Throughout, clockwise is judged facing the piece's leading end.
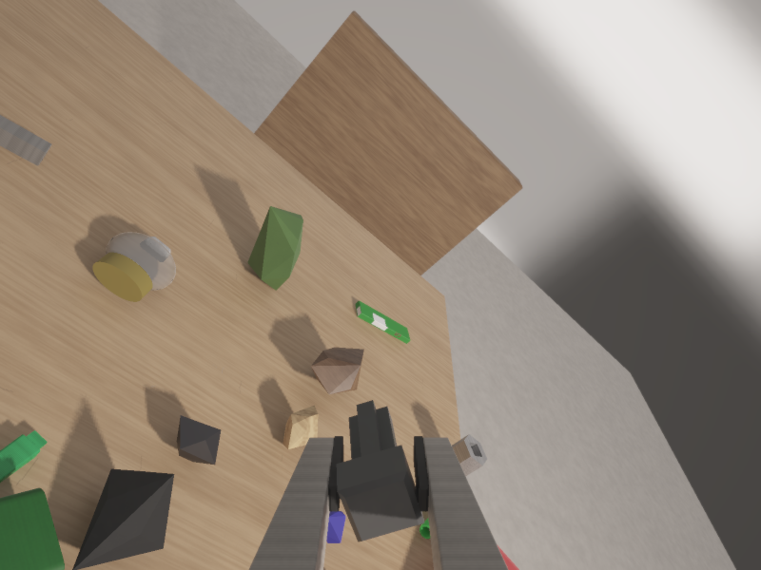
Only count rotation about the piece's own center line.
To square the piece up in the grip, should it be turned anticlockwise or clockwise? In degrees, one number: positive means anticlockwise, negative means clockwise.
16

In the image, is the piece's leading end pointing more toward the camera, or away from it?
Away
